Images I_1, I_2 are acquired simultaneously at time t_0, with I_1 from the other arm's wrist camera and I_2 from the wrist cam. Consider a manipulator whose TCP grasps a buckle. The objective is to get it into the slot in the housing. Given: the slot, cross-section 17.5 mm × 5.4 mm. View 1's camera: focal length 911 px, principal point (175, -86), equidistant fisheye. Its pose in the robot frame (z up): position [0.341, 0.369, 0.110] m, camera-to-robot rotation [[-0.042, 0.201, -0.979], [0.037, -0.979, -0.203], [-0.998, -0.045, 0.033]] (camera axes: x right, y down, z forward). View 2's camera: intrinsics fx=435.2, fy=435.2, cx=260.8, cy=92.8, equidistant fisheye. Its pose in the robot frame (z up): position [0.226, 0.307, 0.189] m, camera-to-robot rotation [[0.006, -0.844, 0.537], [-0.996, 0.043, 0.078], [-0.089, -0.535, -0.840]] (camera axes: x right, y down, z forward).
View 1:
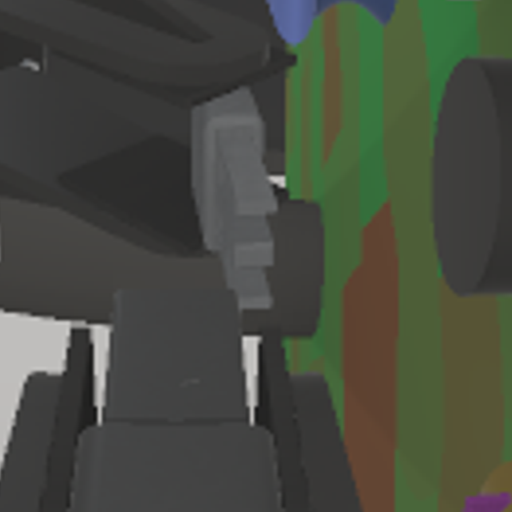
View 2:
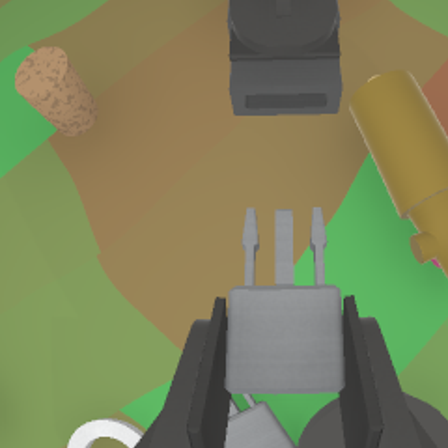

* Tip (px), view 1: (254, 257)
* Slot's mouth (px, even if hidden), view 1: (175, 384)
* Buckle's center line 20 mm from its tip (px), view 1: (230, 177)
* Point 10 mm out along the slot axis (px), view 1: (175, 323)
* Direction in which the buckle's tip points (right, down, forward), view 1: [0.08, 0.20, -0.98]
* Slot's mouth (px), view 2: (286, 101)
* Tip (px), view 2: (284, 212)
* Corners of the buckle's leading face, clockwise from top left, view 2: (246, 208), (321, 206), (319, 215), (248, 216)
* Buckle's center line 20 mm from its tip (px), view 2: (284, 307)
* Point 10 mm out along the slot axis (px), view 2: (287, 143)
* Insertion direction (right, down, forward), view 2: [0.01, -0.82, 0.57]
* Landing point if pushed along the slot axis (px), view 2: (282, 123)
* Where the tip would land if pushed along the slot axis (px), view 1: (271, 376)
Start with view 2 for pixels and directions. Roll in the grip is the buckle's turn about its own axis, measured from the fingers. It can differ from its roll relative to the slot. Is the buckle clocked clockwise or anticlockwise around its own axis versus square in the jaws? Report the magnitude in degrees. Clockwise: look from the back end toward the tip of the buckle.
0 deg
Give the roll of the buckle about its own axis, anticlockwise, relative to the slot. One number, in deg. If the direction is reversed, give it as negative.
0
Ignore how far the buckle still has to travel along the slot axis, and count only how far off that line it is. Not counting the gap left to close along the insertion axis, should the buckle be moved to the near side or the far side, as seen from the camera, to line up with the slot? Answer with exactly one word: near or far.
near
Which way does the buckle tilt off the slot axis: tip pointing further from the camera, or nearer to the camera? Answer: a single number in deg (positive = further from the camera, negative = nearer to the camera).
+5
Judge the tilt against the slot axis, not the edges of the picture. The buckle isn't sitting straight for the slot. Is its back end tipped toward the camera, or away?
Toward
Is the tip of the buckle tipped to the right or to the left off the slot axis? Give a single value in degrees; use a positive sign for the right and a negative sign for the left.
0
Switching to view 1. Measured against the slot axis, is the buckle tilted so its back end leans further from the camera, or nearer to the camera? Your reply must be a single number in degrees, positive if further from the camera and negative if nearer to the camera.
0
